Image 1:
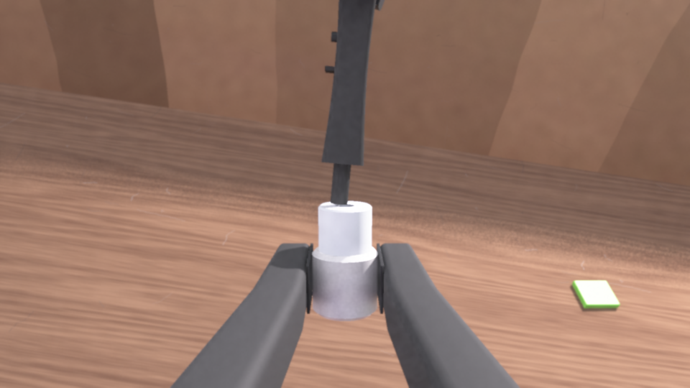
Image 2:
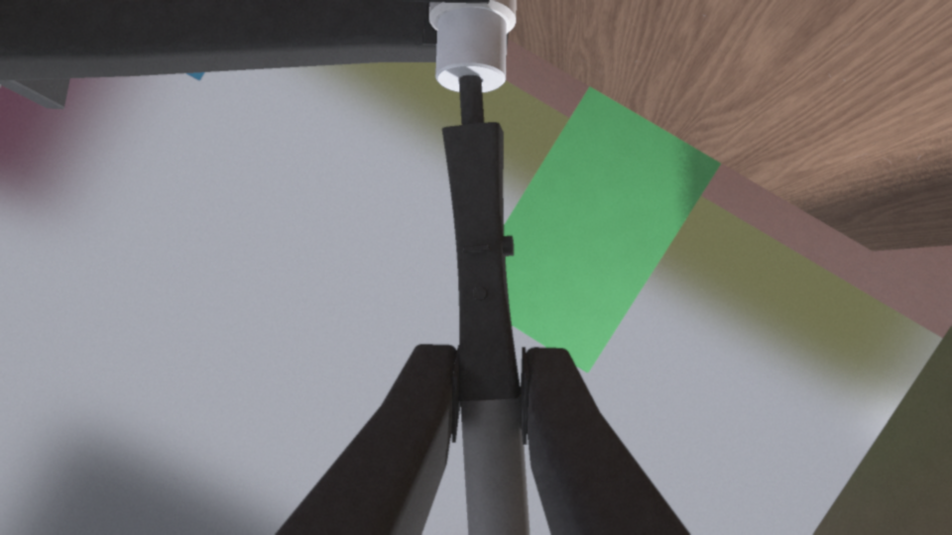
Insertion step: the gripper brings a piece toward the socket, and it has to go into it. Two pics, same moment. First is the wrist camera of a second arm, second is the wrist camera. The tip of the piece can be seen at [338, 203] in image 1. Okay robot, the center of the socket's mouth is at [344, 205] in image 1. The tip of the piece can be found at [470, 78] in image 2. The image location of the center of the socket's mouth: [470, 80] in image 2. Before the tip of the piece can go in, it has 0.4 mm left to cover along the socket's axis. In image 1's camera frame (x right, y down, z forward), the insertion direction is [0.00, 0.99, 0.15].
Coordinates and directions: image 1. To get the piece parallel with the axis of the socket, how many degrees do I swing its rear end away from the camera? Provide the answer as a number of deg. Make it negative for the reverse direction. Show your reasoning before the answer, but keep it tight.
If it were straight, the piece would be seen about 80° from end-on
It's seen about 85° from end-on
Its rear end leans 85 - 80 = 5° further from the camera, so its tip points nearer to the camera
Final answer: -5
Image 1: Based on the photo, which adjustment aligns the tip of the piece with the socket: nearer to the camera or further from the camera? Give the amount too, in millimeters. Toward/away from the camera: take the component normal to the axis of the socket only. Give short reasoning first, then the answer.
Image 1: tip at [338, 203], socket at [344, 205]
Image 2: tip at [470, 78], socket at [470, 80]
Let g be the gap along the axis, d the offset away from image 1's camera, and s the offset to the right in image 1
s ≈ -1.3 mm
In image 1 it looks 0.4 mm out along the axis: 0.98 g + 0.18 d = 0.4
In image 2 it looks -0.1 mm across the axis (right is positive): 0.98 d + 0.18 s = -0.1
Solving: g = 0.4 mm, d = 0.1 mm
Final answer: Nearer, 0.1 mm
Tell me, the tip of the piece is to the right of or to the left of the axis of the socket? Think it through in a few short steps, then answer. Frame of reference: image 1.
Tip at [338, 203], socket at [344, 205]
Gap along the axis ≈ 0.4 mm
Pushed straight in, it lands at [338, 205]
Its miss has a component of 6.1 px to the left
Scale that way ≈ 4.56 px/mm
Offset = 6.1 / 4.56 = 1.3 mm
Final answer: Left
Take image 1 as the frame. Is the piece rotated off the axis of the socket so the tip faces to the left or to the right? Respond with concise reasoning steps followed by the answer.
Tip at [338, 203]
30 mm back along its center line: [351, 65]
If it were straight, that would be at [338, 63]
The difference has a component of 12.9 px to the right
At about 4.7 px/mm, that's 12.9 / 4.7 = 2.7 mm
Its rear end leans asin(2.7 / 30) = 5° that way, so its tip points to the left
Final answer: Left
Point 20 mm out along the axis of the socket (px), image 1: [344, 113]
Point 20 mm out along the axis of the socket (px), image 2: [466, 196]
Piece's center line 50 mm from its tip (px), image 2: [489, 383]
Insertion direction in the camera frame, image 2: [0.03, -0.99, 0.15]
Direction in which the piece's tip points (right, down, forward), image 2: [-0.06, -1.00, 0.08]
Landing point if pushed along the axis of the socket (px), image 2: [470, 76]
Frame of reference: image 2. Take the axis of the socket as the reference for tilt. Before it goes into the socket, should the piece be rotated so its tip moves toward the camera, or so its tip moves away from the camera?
It should be rotated so its tip moves away from the camera.
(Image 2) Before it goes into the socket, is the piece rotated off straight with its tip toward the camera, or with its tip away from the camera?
It's rotated with its tip toward the camera.
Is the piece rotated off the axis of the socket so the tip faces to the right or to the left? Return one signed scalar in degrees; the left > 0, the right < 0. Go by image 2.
5
